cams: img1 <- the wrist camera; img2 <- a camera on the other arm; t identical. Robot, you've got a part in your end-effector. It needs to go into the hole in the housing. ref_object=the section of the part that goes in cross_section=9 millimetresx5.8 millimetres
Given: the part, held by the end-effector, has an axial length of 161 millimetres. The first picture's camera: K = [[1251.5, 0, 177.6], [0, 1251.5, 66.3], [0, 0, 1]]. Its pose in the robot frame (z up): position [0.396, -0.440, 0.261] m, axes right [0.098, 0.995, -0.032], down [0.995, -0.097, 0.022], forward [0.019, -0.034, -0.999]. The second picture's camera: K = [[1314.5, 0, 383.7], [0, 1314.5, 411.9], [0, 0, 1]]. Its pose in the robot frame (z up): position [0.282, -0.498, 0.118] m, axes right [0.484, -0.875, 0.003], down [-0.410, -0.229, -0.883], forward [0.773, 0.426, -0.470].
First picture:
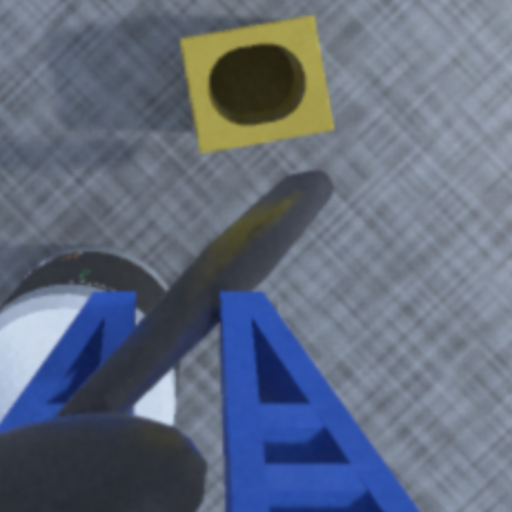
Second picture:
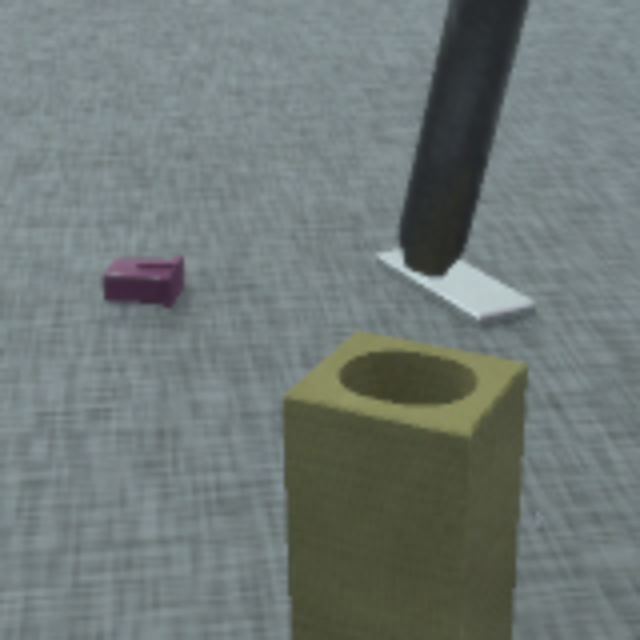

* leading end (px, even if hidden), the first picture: (309, 185)
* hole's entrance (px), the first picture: (256, 84)
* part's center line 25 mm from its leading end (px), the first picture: (285, 211)
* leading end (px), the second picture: (424, 269)
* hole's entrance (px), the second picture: (407, 377)
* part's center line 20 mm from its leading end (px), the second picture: (460, 122)
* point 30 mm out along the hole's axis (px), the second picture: (411, 126)
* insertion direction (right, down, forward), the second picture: [0.00, 0.88, 0.47]
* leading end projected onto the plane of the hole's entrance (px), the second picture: (423, 314)
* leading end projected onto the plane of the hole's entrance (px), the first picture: (306, 181)
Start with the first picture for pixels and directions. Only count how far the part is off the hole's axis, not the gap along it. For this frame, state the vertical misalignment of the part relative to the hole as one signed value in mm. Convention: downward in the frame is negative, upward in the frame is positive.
-16.4 mm
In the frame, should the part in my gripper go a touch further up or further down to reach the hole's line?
up
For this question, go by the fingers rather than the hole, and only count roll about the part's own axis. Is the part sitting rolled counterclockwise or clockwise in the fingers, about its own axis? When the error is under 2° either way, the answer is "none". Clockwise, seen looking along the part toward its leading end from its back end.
counterclockwise
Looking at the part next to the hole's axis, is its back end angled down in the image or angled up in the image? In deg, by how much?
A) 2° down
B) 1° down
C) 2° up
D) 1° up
A
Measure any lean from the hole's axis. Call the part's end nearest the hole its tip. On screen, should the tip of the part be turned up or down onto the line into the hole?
down
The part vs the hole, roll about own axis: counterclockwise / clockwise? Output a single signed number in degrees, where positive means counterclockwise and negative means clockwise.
+3
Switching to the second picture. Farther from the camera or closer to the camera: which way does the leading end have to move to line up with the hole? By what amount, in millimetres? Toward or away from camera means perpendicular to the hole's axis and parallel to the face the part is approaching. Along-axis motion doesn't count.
18.3 mm closer
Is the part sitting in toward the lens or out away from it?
out
